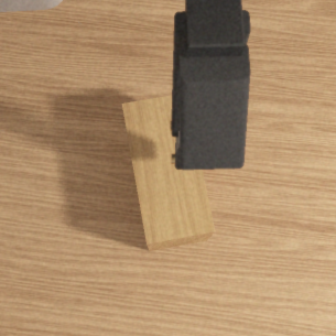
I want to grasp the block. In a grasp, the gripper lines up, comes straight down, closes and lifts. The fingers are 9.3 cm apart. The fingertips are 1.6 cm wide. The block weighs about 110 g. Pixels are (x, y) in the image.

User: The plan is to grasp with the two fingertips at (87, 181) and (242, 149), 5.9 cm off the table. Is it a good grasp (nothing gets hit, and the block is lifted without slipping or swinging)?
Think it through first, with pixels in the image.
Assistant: Way in: clear.
Between the pads: nothing. They close 0.8 cm short of it.
Answer: No.
